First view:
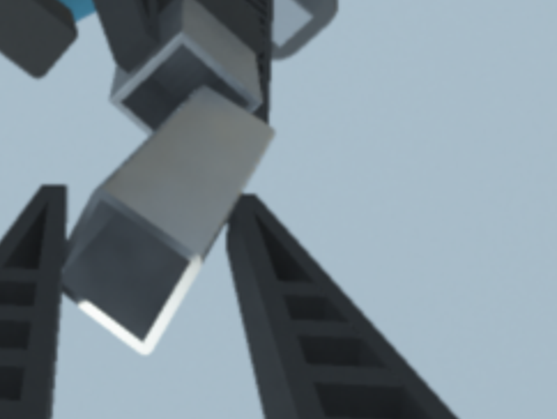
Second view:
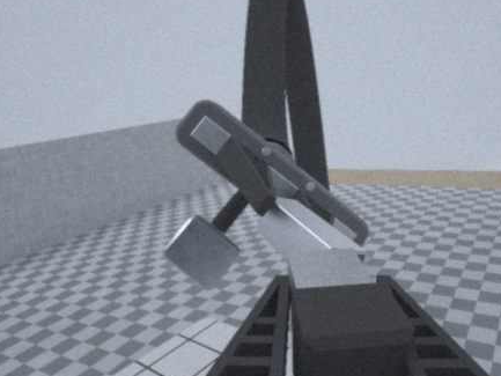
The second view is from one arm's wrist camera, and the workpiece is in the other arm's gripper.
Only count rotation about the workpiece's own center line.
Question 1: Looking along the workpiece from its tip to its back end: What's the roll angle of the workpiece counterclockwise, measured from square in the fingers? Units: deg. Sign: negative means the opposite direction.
25
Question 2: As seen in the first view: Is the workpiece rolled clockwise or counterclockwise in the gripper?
clockwise
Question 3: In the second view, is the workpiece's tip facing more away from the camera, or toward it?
toward
